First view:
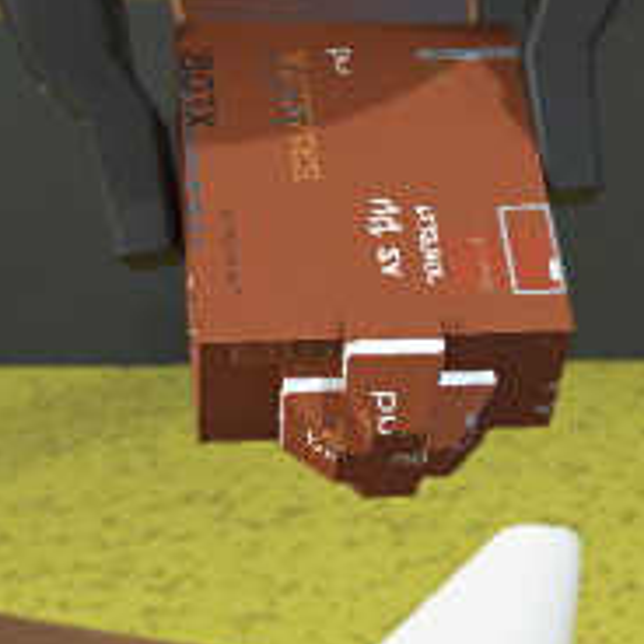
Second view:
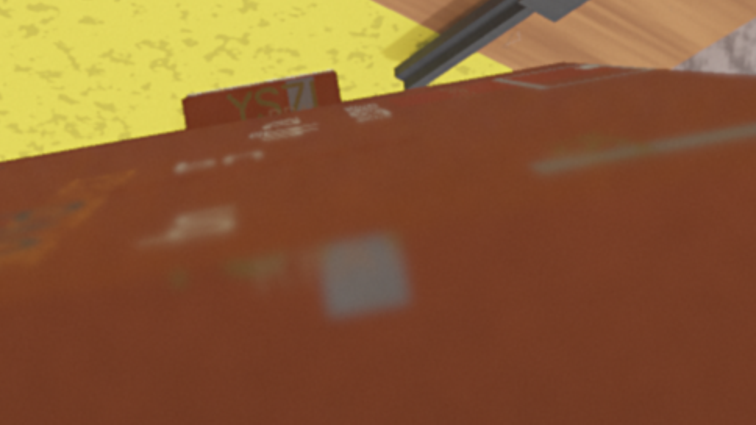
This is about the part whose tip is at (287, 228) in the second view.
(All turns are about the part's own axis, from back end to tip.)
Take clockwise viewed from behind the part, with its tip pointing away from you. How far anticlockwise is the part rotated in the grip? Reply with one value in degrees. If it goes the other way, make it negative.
10
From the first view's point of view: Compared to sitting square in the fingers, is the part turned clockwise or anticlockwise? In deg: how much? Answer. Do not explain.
10° clockwise
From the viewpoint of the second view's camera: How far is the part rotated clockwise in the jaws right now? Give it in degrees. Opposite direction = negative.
-10
